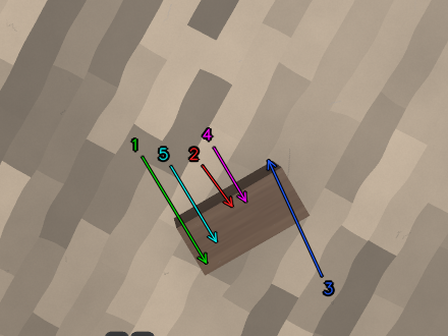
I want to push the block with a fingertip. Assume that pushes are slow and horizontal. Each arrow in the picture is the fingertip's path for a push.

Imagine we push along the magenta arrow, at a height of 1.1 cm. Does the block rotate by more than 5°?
Yes.
